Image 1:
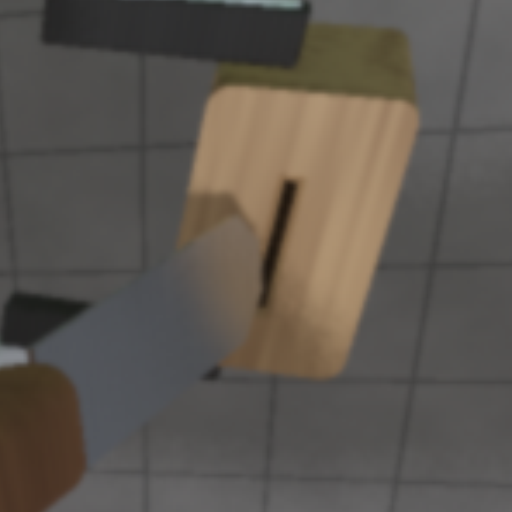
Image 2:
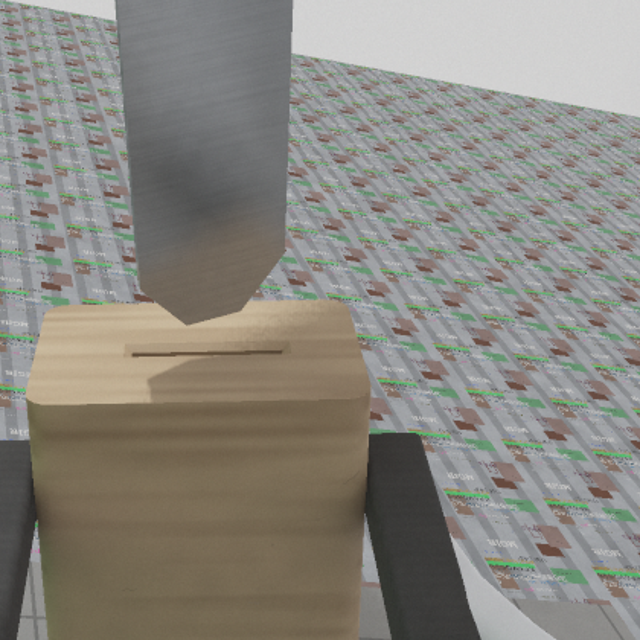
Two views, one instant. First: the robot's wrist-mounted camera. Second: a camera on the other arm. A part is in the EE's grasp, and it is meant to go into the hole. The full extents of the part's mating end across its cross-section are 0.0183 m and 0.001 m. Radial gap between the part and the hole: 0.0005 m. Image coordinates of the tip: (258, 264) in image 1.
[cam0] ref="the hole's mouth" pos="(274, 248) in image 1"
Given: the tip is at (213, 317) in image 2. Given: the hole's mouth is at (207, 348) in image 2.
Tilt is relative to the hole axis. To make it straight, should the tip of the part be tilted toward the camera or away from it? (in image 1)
The tip should be tilted 3° toward the camera.
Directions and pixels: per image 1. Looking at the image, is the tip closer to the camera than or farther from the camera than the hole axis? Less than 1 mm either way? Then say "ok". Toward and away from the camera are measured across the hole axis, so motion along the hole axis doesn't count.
ok
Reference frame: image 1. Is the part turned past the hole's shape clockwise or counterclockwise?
counterclockwise
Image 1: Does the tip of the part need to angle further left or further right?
Further left
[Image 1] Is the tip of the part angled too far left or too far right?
Too far right
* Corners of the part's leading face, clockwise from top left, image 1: (255, 240), (259, 239), (262, 288), (258, 288)
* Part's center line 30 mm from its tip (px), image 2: (208, 115)
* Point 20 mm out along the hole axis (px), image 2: (204, 199)
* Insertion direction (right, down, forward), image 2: [0.03, 0.89, 0.45]
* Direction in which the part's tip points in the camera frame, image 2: [0.04, 0.69, 0.72]
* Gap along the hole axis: 5.2 mm
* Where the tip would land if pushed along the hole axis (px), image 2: (213, 354)
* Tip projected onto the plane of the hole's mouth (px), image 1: (260, 252)
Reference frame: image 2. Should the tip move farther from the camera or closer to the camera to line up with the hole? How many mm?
Farther, 1.8 mm
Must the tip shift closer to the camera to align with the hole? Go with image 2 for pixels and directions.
No
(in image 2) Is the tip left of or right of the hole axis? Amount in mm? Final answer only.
Right, 0.8 mm
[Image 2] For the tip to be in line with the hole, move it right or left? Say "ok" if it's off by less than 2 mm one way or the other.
ok
